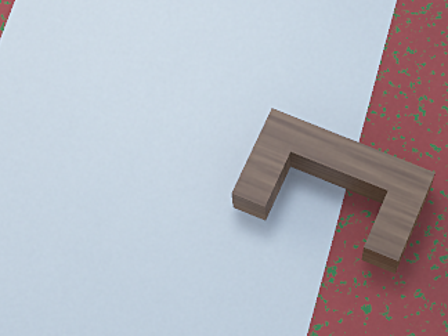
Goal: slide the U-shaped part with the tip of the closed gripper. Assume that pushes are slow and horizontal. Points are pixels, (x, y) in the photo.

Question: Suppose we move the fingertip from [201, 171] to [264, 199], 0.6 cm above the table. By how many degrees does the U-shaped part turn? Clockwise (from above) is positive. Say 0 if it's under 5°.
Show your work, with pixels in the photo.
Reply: In the photo, it goes mostly right.
The center of mass is at [337, 180]. Projected to the push's height, it's at [336, 184].
The push's line passes below the center of mass.
Pushing right, below the center of mass, turns it counterclockwise.
Answer: -14
